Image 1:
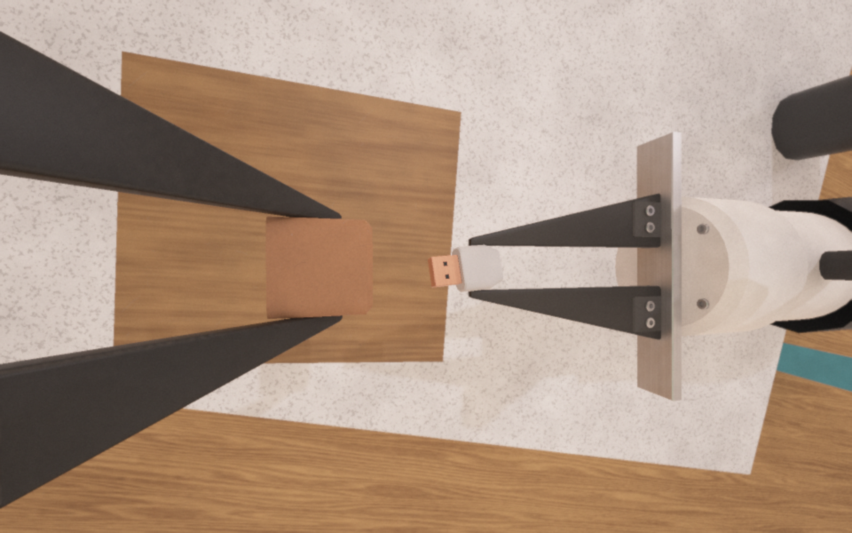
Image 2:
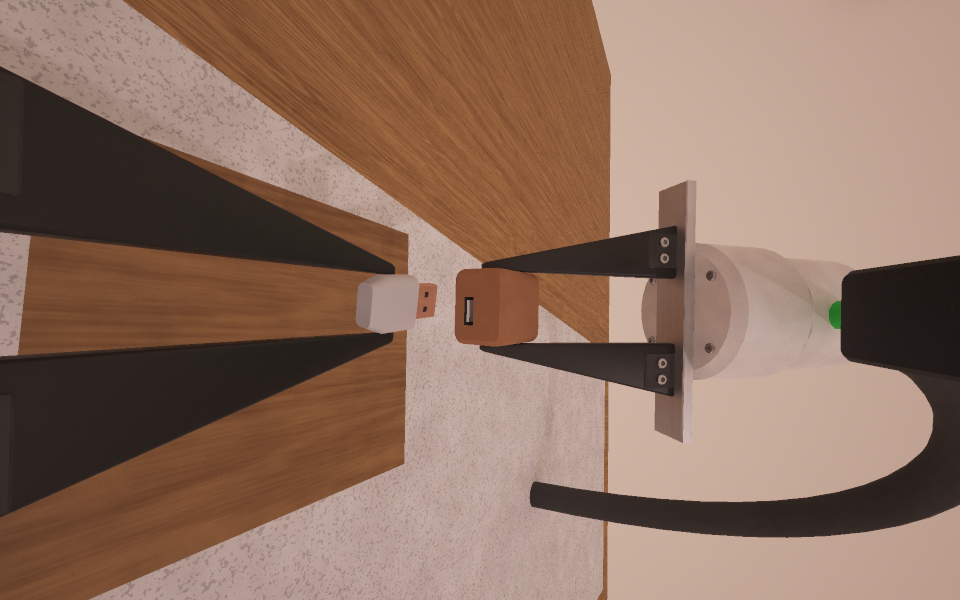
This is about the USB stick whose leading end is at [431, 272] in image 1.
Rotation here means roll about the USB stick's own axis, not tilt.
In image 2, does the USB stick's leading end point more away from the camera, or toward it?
away
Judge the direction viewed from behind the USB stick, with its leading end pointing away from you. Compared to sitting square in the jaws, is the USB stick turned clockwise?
yes
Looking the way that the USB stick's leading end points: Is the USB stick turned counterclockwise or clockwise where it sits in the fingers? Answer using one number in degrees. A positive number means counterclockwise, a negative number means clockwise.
-11
